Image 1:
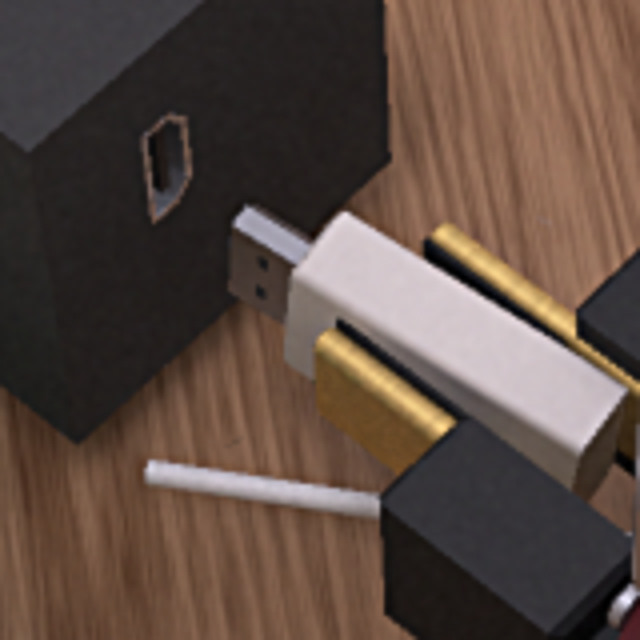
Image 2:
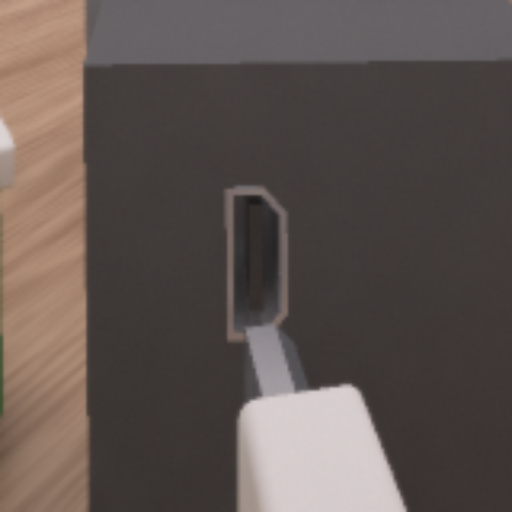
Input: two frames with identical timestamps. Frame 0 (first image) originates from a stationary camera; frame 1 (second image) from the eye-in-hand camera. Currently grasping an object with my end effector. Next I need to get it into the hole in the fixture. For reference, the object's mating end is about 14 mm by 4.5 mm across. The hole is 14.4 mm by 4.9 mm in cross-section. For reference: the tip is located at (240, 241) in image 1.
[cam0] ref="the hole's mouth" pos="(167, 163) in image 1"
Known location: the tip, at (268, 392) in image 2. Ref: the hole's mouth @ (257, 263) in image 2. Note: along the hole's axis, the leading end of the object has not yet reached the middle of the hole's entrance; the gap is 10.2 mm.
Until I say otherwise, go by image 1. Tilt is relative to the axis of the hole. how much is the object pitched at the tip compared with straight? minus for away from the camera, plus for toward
+9.4°
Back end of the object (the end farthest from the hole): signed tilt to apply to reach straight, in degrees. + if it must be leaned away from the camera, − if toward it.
-9.4°
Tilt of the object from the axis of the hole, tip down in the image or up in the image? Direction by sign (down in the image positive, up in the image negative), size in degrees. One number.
+5.1
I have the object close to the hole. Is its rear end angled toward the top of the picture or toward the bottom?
Top
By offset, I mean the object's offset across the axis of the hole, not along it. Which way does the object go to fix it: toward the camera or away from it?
Toward the camera, 4 mm.
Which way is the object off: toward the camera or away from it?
Away from the camera, 4 mm.
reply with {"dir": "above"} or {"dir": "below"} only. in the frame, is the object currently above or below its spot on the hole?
{"dir": "below"}
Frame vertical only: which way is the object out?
Toward the bottom
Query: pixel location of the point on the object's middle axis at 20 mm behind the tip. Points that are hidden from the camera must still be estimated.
(398, 340)
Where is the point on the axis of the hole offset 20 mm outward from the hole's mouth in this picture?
(307, 269)
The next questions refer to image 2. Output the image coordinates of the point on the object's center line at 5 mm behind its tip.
(283, 449)
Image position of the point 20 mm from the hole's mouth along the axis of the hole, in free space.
(280, 440)
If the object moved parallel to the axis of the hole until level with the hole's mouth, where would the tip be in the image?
(258, 308)
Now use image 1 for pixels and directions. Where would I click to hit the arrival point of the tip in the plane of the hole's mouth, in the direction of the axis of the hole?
(170, 188)
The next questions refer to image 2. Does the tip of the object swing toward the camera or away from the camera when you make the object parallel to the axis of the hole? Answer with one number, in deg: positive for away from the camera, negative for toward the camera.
+7.4
